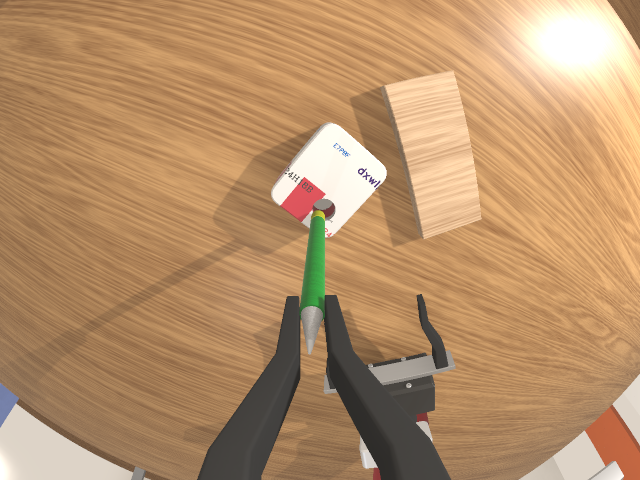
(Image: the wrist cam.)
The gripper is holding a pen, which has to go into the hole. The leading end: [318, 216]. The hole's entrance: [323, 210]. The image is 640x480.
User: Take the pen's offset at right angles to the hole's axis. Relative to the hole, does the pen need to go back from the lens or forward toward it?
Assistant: Forward toward the lens, 3 mm.

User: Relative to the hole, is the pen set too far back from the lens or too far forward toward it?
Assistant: Too far back from the lens, 3 mm.

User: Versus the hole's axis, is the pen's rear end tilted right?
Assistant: no

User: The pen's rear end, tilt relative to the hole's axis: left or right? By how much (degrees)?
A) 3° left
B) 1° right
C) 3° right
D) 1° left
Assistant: A

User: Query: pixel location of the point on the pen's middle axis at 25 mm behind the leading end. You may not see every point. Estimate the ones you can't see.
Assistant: [317, 230]

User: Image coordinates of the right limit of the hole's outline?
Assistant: [335, 208]

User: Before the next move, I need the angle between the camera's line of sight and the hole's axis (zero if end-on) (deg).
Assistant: 19°

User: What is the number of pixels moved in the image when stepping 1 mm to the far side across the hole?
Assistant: 1.4

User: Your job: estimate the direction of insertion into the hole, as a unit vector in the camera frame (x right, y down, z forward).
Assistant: [-0.03, -0.41, 0.91]

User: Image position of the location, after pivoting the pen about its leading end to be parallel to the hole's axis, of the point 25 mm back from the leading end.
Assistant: [319, 231]

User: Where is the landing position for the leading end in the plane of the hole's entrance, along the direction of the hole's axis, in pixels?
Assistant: [318, 214]
